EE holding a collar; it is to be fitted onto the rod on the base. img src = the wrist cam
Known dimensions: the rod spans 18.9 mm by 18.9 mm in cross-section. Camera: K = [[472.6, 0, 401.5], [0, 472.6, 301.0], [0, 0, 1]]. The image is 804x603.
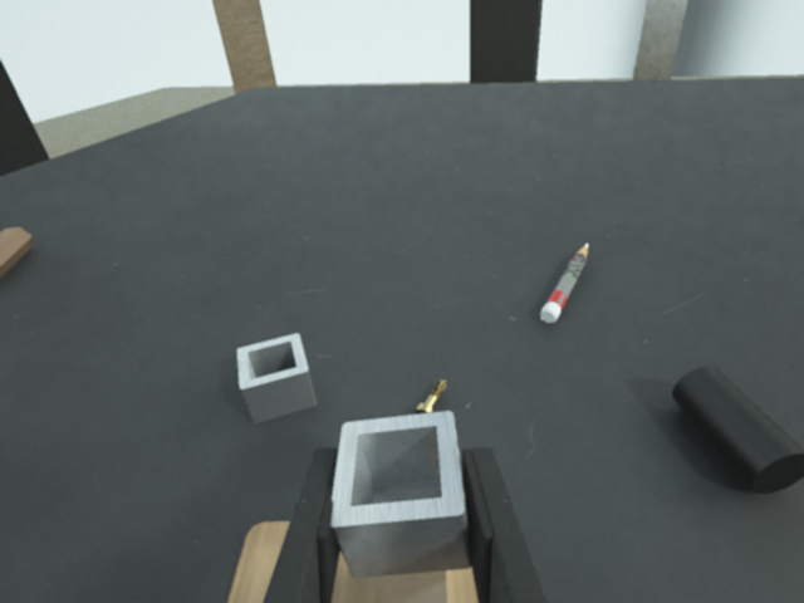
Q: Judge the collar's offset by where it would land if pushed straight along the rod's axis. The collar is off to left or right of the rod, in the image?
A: Right
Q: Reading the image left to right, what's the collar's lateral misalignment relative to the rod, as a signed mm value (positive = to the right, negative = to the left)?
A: +1.2 mm
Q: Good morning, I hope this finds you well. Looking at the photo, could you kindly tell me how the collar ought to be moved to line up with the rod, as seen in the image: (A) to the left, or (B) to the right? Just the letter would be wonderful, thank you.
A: A
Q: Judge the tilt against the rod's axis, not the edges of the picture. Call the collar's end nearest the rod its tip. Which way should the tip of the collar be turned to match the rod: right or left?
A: Left
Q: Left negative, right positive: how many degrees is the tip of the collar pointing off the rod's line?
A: 5°
